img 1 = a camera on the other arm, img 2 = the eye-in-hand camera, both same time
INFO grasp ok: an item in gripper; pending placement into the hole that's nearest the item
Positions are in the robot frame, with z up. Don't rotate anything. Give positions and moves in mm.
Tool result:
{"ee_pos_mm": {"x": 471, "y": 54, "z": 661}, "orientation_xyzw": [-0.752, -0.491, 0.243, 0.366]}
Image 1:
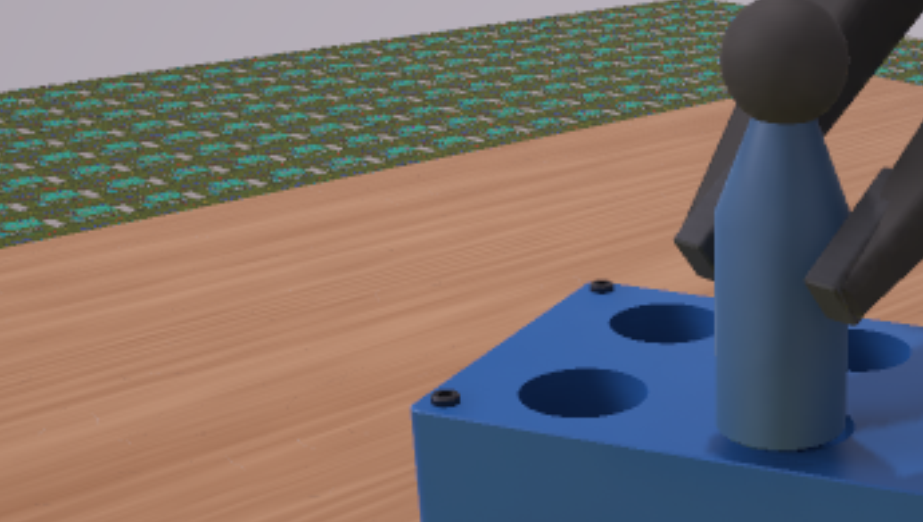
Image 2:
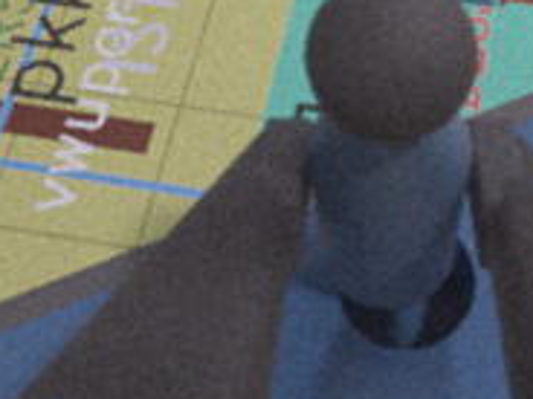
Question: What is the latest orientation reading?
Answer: [-0.752, -0.491, 0.243, 0.366]
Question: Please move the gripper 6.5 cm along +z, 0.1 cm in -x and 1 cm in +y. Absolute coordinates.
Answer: {"x": 470, "y": 64, "z": 726}
